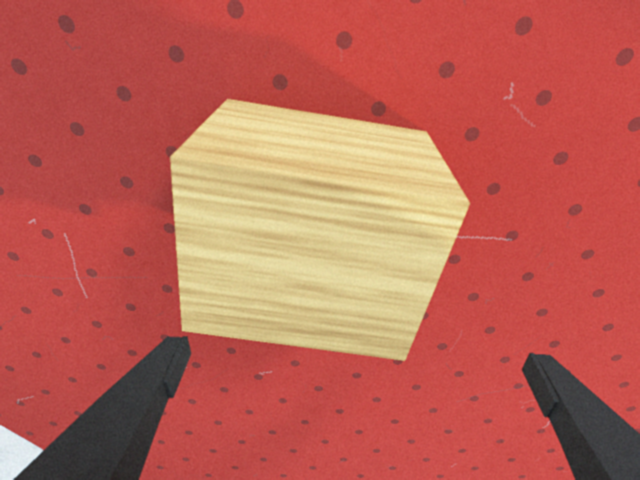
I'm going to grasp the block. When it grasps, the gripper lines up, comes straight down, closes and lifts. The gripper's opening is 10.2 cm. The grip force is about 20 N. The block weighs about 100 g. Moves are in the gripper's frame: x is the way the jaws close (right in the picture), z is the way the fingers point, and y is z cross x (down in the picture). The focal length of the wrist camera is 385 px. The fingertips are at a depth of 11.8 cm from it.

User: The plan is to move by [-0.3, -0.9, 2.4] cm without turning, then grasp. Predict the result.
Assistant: It's held firmly, and lifts cleanly.

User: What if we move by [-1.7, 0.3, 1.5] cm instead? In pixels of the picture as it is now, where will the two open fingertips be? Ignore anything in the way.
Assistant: [157, 312] and [454, 326]

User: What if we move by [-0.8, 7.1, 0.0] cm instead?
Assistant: [199, 462] and [450, 476]

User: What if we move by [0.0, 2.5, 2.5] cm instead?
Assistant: [220, 338] and [479, 350]

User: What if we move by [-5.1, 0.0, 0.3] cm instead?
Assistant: [34, 329] and [356, 344]

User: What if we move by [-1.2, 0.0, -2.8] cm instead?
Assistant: [105, 428] and [519, 449]

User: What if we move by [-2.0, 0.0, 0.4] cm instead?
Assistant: [132, 330] and [454, 345]

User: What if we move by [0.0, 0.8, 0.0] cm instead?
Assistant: [194, 361] and [516, 377]
